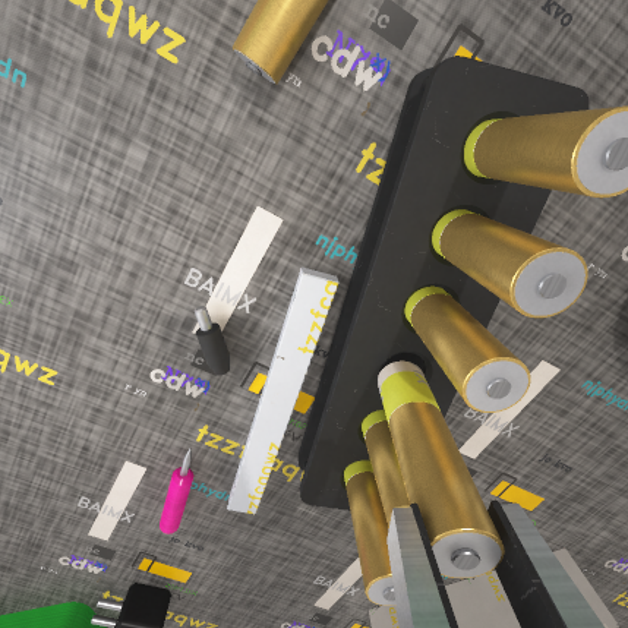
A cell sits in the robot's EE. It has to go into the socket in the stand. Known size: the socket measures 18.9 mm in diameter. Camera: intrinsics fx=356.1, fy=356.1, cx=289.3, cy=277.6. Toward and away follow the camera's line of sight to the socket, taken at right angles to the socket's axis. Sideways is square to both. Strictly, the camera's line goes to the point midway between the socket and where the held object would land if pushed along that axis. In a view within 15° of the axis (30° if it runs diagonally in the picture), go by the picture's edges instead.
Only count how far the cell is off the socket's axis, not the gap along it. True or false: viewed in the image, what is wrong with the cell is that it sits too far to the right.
False
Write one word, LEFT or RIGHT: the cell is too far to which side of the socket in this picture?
LEFT
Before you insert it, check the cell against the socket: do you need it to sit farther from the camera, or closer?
Farther
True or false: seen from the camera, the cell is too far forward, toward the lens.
True
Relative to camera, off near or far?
Near
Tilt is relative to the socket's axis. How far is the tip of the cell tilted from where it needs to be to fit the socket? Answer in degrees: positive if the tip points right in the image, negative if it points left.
+4°
